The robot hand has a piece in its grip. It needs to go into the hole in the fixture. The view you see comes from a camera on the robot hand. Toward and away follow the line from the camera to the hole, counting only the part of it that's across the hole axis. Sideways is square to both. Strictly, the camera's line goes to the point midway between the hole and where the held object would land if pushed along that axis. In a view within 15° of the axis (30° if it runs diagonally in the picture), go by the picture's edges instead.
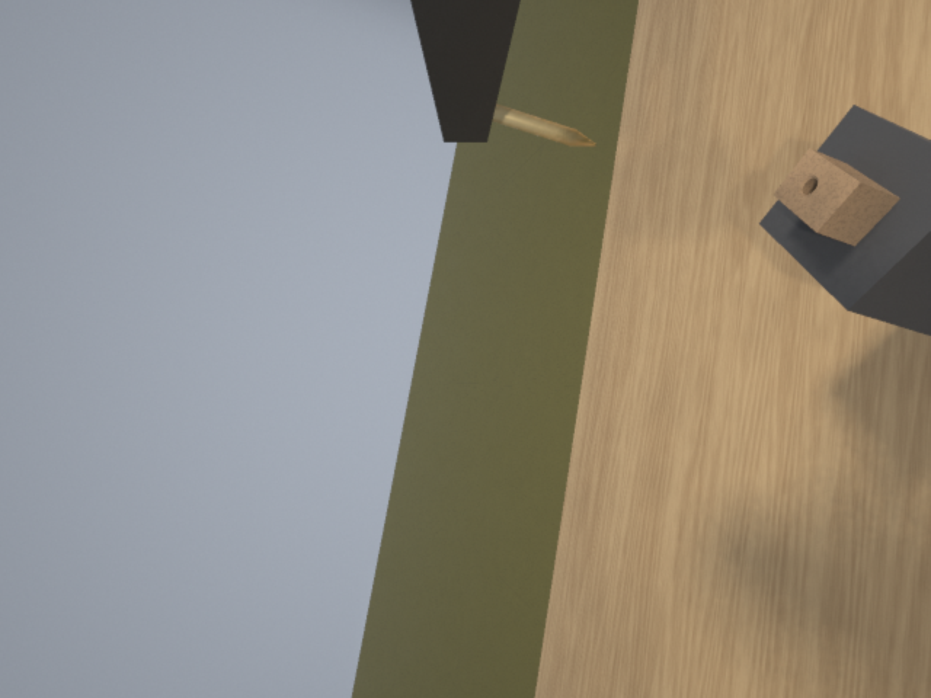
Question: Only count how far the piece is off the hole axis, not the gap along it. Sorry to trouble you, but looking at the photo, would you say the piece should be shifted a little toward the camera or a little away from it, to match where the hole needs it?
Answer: away
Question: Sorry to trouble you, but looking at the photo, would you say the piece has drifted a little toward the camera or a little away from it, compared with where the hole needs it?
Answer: toward
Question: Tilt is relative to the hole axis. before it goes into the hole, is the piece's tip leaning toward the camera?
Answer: yes
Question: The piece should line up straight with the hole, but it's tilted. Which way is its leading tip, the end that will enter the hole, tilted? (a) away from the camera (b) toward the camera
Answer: b
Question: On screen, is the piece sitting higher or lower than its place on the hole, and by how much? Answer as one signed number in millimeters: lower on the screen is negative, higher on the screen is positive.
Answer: -9.8 mm
